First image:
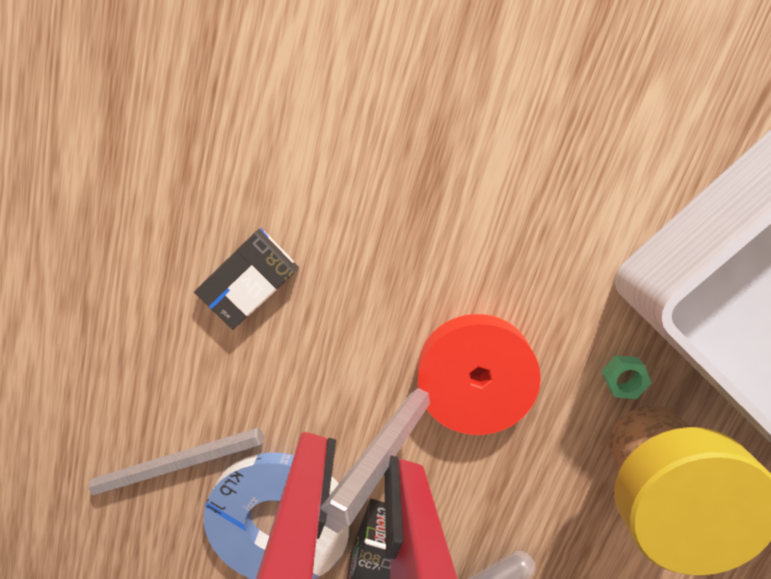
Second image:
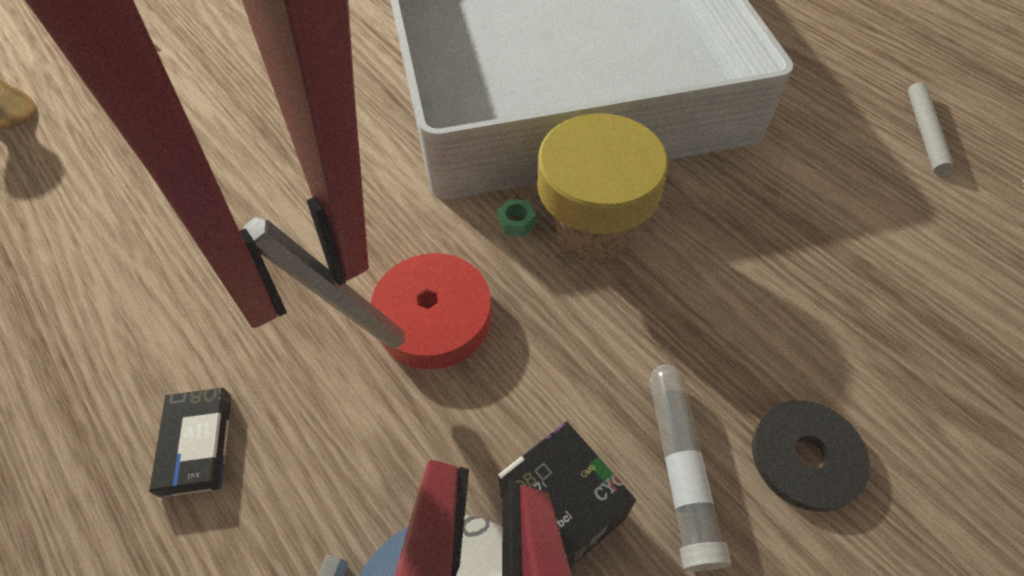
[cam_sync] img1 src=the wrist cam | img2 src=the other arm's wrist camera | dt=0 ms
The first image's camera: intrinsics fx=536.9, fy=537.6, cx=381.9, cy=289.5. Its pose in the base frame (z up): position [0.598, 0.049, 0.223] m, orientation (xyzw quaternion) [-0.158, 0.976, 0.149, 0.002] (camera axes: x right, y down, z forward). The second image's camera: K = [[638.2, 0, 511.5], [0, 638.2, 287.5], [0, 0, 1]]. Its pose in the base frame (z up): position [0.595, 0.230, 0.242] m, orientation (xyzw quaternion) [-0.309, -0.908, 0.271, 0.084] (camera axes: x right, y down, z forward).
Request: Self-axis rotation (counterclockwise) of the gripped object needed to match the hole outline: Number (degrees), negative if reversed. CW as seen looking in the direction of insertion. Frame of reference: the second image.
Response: 1

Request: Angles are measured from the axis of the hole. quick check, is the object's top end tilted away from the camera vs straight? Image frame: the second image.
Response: no

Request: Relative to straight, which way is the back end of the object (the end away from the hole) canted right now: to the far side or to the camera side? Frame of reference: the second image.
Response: Camera side

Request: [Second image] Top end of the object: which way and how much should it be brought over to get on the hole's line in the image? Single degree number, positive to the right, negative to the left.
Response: 17°

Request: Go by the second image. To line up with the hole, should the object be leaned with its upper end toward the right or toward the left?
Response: Its upper end should be leaned toward the right.

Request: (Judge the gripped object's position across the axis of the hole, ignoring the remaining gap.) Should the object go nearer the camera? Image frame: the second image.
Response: No

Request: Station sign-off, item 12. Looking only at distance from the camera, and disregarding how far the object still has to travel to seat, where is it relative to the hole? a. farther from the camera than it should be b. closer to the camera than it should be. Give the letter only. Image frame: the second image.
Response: b
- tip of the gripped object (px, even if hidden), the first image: (420, 398)
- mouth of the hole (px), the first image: (480, 377)
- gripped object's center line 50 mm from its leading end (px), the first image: (369, 467)
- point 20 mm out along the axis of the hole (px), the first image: (488, 406)
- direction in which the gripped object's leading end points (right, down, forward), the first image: [0.31, -0.15, 0.94]
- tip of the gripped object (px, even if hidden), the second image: (396, 339)
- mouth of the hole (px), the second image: (427, 298)
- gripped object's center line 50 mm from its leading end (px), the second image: (309, 272)
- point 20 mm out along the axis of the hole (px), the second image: (419, 265)
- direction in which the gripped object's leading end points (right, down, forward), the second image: [0.27, 0.40, 0.87]
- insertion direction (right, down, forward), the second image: [0.01, 0.54, 0.84]
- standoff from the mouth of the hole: 6.9 mm
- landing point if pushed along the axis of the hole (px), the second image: (400, 349)
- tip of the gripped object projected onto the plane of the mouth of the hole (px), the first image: (419, 388)

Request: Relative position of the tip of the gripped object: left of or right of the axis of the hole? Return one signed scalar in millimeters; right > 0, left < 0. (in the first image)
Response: -20.7

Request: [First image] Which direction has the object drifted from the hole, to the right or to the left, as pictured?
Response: It has drifted to the left.
